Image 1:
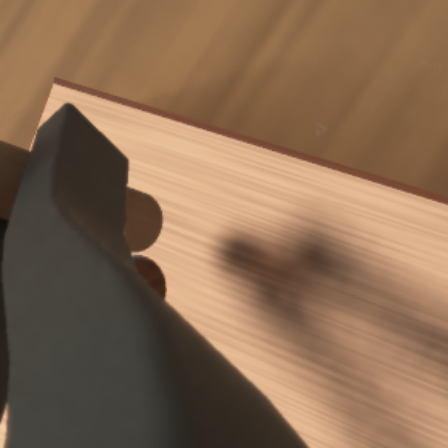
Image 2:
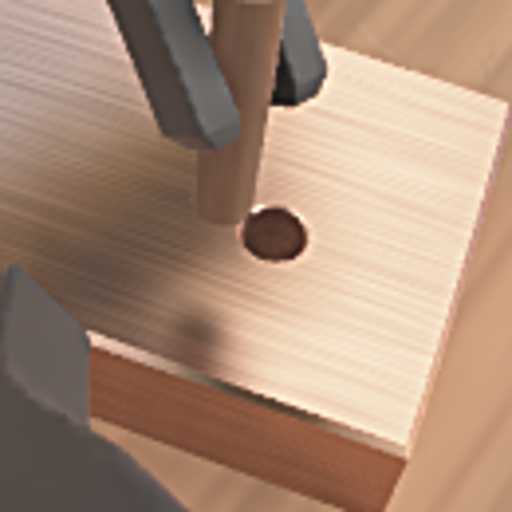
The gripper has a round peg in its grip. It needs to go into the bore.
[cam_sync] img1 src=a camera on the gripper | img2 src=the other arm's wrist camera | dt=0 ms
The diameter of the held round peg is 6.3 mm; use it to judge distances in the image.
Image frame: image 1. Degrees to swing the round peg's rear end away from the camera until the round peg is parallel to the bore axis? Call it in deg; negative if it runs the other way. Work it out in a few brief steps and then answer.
Tip at x=138, y=222
20 mm back along its center line: x=30, y=188
If it were straight, that would be at x=30, y=188
The difference has a component of 0.0 px away from the camera
At about 9.02 px/mm, that's 0.0 / 9.02 = 0.0 mm
Its rear end leans asin(0.0 / 20) = 0° that way
Final answer: 0

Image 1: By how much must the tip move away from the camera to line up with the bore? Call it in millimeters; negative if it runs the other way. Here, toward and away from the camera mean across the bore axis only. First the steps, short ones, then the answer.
Image 1: tip at x=138, y=222, bore at x=135, y=290
Image 2: tip at x=222, y=204, bore at x=274, y=233
Let g be the gap along the axis, d the offset away from image 1's camera, and s the offset downward in image 1
s ≈ -7.1 mm
In image 1 it looks 1.0 mm out along the axis: 0.5 g + 0.87 d + 0.05 s = 1.0
In image 2 it looks 1.8 mm out along the axis: 0.6 g - 0.04 d + 0.8 s = 1.8
Solving: g = 12.1 mm, d = -5.4 mm
Final answer: 5.4

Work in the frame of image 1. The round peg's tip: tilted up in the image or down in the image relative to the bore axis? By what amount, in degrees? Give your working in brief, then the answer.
Tip at x=138, y=222
20 mm back along its center line: x=30, y=188
If it were straight, that would be at x=30, y=188
The difference has a component of 0.0 px down in the image
At about 11.27 px/mm, that's 0.0 / 11.27 = 0.0 mm
Its rear end leans asin(0.0 / 20) = 0° that way
Final answer: 0°

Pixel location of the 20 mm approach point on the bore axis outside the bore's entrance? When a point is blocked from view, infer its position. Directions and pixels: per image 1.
x=38, y=270

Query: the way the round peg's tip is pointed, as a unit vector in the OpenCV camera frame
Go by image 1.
[0.51, 0.27, 0.82]

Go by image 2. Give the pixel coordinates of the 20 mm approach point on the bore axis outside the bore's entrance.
x=296, y=117

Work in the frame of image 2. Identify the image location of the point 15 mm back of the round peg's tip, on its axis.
x=235, y=108

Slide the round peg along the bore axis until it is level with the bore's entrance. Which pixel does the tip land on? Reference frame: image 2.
x=212, y=272

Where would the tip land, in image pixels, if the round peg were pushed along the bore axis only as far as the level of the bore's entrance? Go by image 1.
x=191, y=239
